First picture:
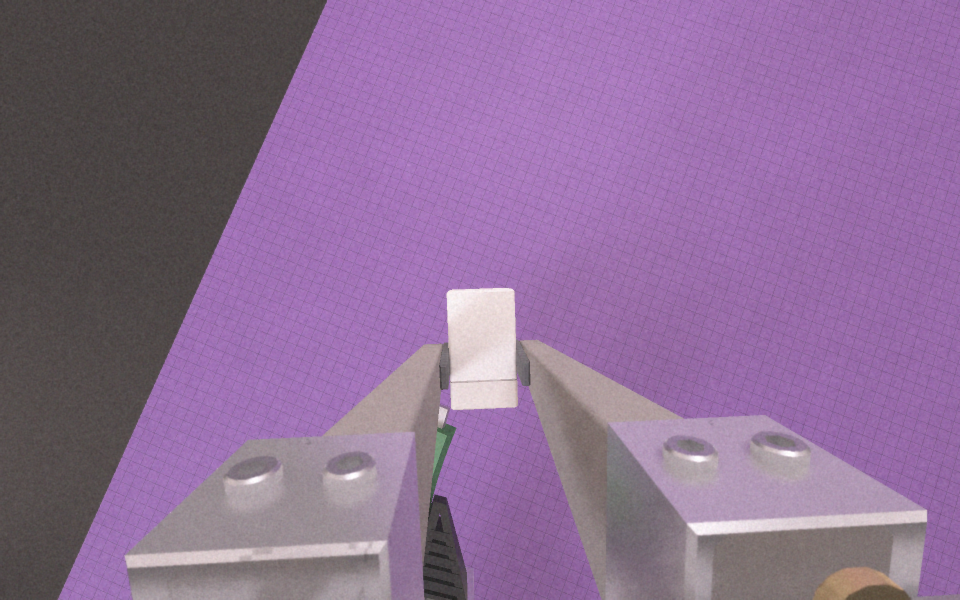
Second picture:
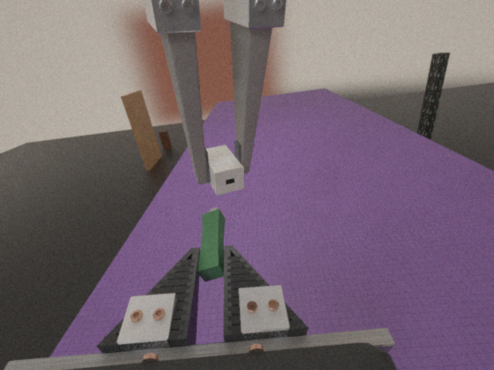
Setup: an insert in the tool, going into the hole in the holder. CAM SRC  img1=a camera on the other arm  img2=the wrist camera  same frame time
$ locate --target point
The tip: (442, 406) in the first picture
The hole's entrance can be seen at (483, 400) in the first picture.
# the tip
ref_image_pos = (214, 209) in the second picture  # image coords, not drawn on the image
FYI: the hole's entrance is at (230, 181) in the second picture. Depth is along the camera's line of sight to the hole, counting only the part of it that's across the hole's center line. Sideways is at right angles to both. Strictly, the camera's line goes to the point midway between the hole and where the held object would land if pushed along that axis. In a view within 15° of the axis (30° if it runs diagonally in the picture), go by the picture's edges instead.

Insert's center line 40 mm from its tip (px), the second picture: (212, 264)
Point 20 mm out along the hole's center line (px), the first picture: (485, 464)
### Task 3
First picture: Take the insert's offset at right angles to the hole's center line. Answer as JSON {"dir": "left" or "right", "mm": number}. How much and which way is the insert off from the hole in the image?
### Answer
{"dir": "left", "mm": 13.1}
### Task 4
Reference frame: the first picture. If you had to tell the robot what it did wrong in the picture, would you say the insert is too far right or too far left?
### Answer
I'd say it's too far left.
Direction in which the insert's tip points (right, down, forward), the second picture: [-0.08, -0.60, 0.80]
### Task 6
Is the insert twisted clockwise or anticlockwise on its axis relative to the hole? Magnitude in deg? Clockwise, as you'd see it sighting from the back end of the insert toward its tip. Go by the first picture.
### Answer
Hard to tell from this view: probably between 12 degrees anticlockwise and 45 degrees anticlockwise. A closer look or another angle would help.
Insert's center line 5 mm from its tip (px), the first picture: (438, 420)
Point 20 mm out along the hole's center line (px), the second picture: (242, 199)
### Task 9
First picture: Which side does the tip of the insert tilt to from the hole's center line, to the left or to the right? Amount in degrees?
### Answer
Right, 19 degrees
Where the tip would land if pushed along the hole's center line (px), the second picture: (211, 204)
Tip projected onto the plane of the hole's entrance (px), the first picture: (442, 390)
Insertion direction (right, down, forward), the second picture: [-0.39, -0.52, 0.76]
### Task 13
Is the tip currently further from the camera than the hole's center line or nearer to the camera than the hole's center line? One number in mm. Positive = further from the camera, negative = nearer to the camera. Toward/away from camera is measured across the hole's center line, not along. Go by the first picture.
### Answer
+13.9
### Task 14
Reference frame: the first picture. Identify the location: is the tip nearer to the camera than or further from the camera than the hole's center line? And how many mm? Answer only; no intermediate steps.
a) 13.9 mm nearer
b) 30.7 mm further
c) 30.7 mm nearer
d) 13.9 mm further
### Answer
d
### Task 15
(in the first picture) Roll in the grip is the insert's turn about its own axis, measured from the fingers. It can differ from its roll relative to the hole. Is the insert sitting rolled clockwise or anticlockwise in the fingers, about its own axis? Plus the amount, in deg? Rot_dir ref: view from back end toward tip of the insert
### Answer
Hard to tell from this view: somewhere between 11 degrees anticlockwise and 44 degrees anticlockwise. A closer look or another angle would help.
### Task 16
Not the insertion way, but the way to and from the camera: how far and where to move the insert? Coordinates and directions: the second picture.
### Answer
8.6 mm closer to the camera
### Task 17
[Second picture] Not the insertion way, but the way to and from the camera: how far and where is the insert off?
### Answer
8.6 mm too far from the camera
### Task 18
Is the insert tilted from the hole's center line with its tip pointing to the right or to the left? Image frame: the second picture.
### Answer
Right
